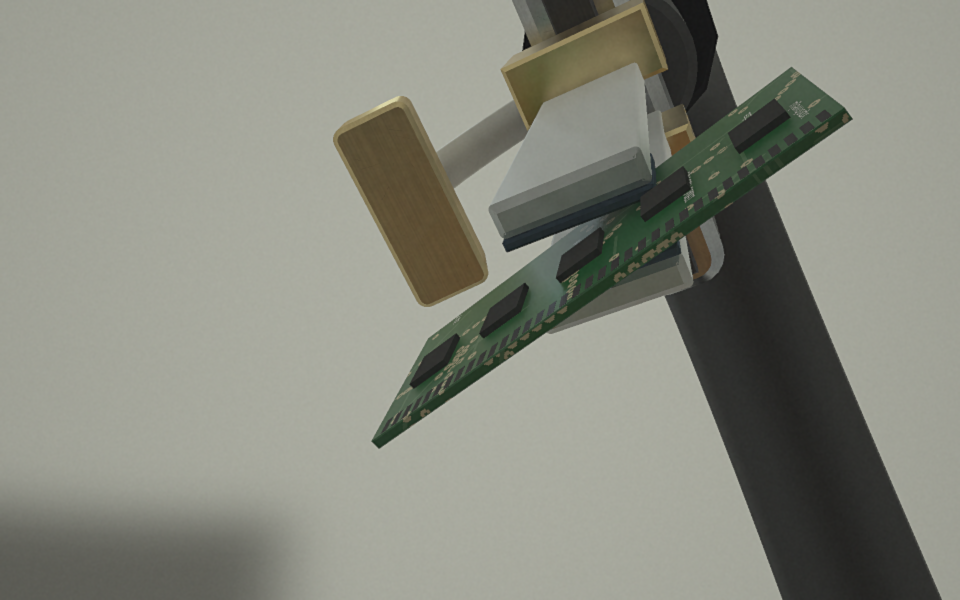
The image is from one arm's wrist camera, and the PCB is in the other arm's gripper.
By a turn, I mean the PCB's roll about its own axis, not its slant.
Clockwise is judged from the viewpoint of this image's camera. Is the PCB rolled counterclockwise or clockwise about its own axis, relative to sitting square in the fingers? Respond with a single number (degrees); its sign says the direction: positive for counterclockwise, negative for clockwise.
16
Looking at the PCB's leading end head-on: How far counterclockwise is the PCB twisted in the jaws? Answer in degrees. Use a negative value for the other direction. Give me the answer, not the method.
16
